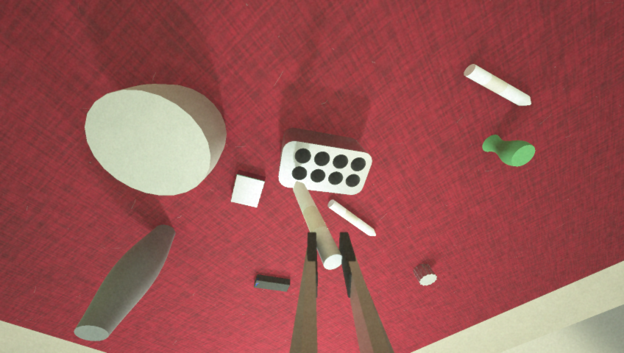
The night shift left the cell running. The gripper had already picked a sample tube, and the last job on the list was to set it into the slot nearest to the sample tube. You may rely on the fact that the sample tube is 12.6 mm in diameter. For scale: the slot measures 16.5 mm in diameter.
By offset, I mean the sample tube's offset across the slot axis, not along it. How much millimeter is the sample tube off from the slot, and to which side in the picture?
3.7 mm to the left
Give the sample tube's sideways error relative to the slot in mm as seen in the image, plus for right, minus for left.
-3.7 mm
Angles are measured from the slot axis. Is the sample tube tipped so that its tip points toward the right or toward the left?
Its tip points toward the left.
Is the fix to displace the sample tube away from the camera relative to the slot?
No
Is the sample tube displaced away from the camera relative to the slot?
Yes
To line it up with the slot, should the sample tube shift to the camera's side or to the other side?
the camera's side
